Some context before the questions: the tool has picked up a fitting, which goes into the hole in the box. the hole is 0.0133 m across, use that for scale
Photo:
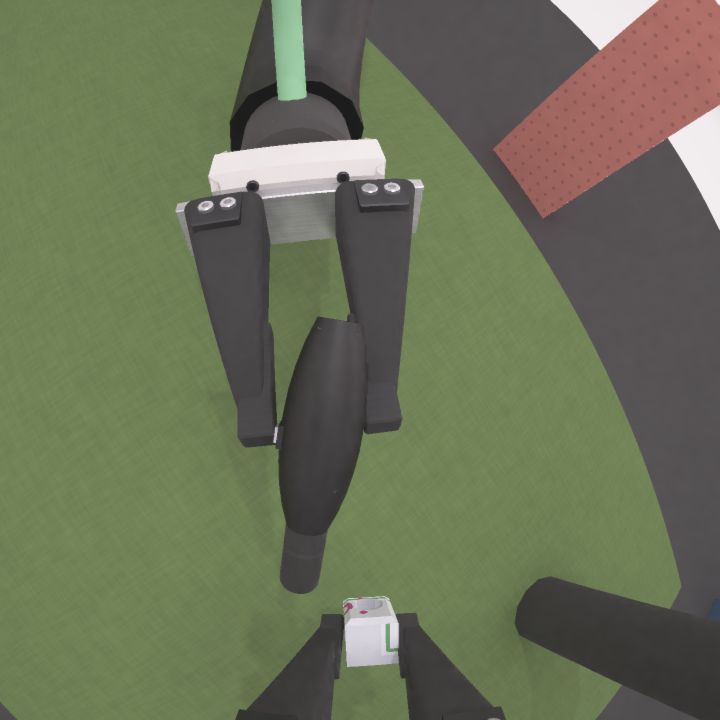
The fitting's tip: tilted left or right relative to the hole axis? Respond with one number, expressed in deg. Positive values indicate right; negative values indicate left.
-11

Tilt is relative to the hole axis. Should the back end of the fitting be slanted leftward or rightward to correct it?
It should be slanted leftward.

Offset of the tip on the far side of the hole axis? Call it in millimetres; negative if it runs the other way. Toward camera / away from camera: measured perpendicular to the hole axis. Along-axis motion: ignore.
-47.6

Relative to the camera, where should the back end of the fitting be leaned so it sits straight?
Away from the camera

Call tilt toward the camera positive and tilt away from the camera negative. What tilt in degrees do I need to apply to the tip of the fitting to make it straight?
+18°

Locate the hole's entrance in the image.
(367, 604)

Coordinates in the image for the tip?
(298, 583)

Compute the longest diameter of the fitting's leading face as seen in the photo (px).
34 px

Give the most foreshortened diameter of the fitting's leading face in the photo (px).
20 px

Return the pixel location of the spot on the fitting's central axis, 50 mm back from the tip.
(322, 426)

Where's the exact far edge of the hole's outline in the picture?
(366, 598)

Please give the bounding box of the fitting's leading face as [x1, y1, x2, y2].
[281, 573, 315, 593]

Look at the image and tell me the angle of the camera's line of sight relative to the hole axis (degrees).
67 degrees

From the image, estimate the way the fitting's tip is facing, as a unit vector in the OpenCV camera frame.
[-0.17, 0.98, 0.12]

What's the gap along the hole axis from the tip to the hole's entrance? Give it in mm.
28.2 mm

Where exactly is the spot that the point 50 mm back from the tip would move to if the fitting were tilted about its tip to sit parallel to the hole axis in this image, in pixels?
(292, 417)

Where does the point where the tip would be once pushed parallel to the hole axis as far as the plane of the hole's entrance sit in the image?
(304, 661)
